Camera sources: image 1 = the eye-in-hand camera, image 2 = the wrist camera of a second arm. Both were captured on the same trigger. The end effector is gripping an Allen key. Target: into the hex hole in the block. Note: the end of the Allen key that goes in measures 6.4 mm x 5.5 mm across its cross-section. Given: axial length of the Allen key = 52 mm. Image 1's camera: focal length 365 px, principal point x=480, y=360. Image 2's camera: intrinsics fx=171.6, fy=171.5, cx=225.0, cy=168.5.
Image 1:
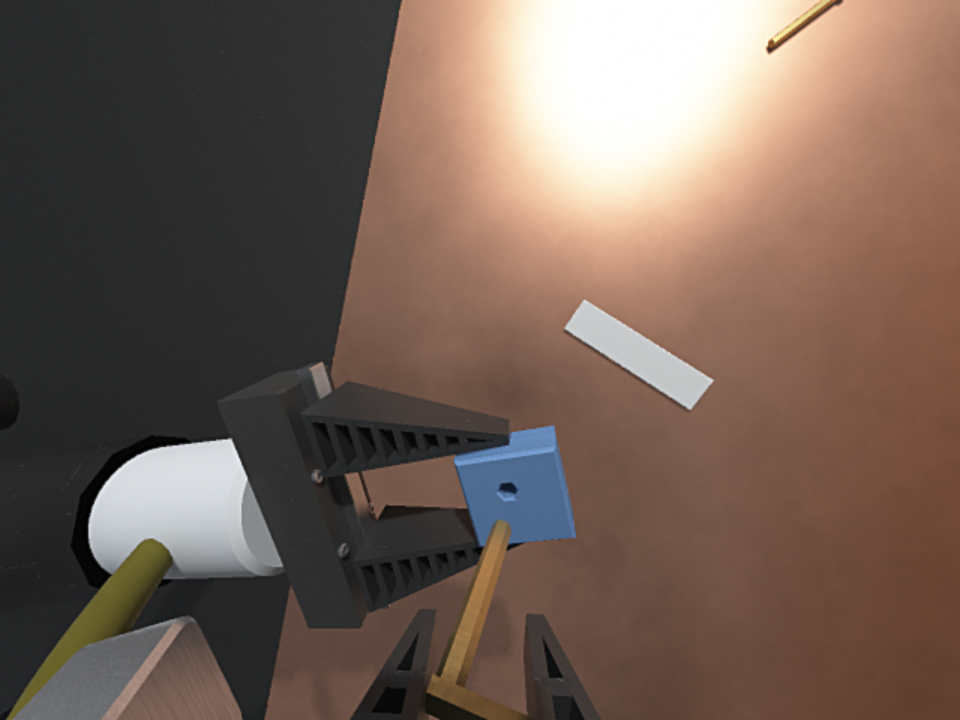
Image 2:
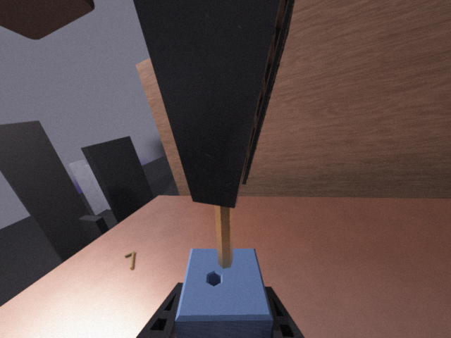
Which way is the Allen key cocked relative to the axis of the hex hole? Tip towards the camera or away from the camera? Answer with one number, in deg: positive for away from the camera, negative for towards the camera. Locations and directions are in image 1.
0
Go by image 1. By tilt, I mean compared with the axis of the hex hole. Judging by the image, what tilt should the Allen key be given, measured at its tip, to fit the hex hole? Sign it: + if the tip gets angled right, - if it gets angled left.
-8°
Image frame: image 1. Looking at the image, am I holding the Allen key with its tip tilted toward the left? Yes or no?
No
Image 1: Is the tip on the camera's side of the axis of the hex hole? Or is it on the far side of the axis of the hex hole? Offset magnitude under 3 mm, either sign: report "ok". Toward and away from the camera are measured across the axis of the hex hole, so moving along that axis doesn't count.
Far side
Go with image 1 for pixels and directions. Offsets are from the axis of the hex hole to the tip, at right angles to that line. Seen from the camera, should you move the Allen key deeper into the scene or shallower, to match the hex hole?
Shallower
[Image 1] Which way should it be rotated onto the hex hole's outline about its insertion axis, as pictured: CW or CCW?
CCW
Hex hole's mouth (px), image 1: x=507, y=491
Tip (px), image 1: x=502, y=526
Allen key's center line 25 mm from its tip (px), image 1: x=479, y=593
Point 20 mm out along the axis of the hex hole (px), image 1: x=502, y=534
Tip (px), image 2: x=225, y=262
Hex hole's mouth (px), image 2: x=214, y=278
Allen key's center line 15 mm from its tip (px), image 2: x=224, y=236
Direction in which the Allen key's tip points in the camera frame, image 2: [0.02, 0.90, 0.43]
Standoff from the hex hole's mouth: 11 mm
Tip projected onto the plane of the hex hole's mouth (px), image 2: x=224, y=282
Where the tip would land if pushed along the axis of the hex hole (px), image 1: x=505, y=504
